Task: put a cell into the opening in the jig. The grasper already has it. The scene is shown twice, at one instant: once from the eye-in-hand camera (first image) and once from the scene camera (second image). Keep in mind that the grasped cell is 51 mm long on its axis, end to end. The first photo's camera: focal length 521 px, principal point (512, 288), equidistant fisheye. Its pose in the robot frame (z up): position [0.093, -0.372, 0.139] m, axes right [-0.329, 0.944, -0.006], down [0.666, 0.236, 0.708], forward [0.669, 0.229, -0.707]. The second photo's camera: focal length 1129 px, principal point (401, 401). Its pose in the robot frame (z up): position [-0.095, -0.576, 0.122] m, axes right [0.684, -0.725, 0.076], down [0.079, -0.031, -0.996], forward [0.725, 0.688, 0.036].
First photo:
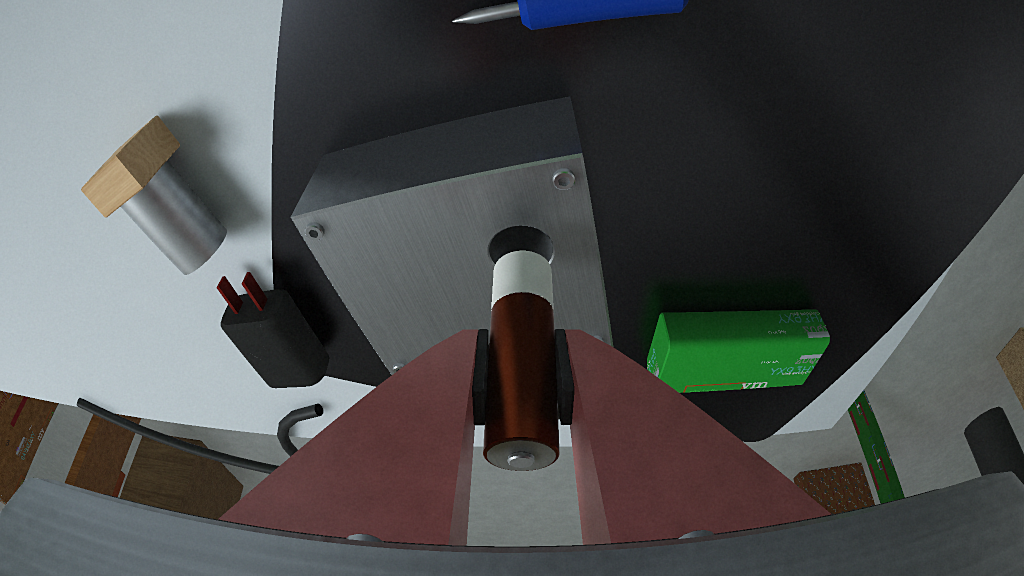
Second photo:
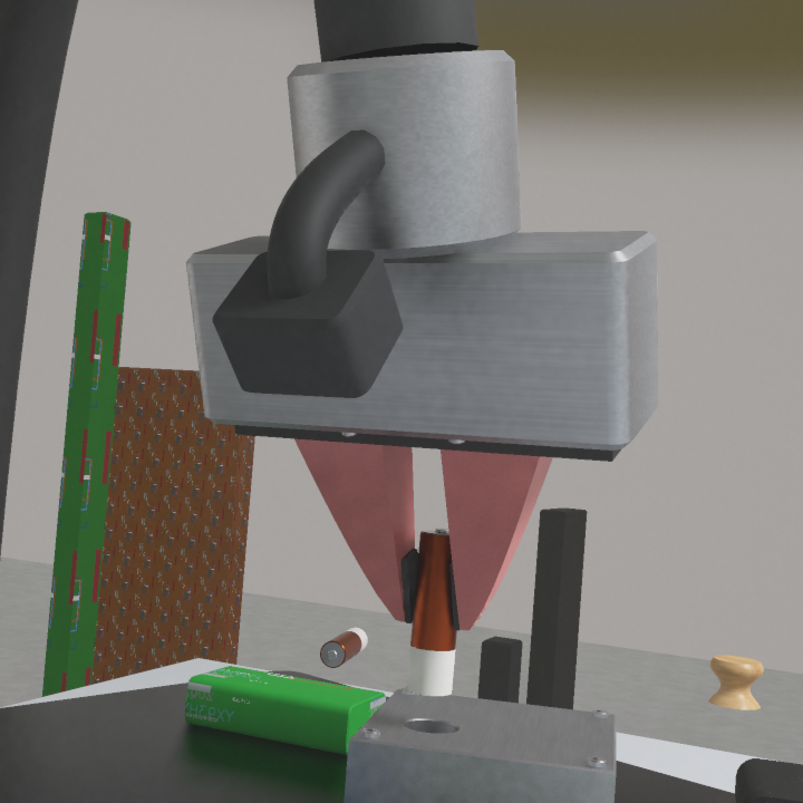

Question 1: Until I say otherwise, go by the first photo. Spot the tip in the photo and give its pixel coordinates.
(522, 271)

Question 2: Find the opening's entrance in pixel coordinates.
(521, 251)

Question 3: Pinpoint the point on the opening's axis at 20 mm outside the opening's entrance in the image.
(521, 306)

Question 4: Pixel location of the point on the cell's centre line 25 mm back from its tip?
(522, 351)

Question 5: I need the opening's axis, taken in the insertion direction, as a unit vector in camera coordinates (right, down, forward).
[0.01, -0.71, 0.71]

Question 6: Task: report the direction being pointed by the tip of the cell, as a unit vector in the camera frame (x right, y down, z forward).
[0.02, -0.71, 0.70]

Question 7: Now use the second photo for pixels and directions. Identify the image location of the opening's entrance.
(431, 725)

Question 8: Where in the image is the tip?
(428, 691)

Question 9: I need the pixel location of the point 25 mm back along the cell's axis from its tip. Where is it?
(436, 612)

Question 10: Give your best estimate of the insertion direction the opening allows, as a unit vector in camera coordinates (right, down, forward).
[-0.08, 1.00, -0.04]

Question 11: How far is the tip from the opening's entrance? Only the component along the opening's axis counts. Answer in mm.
11.3 mm

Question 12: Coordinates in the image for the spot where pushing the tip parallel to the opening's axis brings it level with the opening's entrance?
(426, 727)

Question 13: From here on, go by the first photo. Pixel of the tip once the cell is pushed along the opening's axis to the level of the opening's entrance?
(522, 241)

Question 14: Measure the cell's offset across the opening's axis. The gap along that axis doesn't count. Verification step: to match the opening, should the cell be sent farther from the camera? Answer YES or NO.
YES

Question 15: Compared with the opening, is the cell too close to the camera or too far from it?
Too close

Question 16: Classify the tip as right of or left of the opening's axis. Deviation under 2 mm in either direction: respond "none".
none

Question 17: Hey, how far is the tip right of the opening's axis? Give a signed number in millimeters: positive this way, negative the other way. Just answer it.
+0.3

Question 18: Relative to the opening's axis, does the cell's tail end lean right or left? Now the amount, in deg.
1 degree left

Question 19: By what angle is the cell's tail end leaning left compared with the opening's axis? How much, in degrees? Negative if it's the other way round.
+1

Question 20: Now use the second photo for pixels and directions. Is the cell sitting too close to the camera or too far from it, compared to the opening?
Too close
